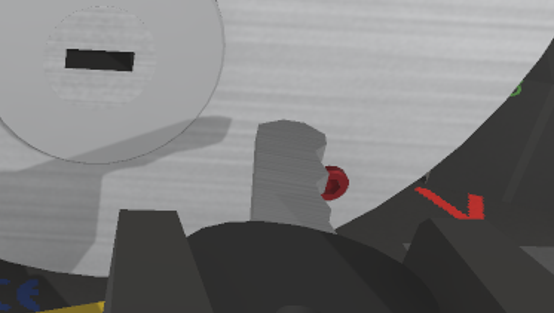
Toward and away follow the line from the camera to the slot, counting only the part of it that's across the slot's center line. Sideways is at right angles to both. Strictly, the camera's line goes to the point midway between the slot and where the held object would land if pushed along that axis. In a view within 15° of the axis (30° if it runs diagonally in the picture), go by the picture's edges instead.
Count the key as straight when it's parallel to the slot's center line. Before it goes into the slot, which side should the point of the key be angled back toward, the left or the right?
It should be angled back toward the left.
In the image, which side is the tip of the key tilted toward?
Right
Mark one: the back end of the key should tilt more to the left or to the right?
right
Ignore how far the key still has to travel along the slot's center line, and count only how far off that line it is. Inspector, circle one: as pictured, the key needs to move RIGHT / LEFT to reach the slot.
Left
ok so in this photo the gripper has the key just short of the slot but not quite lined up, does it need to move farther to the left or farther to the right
farther to the left
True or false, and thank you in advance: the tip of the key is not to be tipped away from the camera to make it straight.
True
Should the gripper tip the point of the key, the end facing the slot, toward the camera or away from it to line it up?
Toward the camera
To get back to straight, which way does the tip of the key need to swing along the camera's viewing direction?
Toward the camera
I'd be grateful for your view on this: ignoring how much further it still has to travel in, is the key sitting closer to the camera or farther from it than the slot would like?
farther
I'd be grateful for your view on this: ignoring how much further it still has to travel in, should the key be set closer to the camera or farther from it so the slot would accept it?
closer
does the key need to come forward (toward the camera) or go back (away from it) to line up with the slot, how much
forward, 11.7 mm
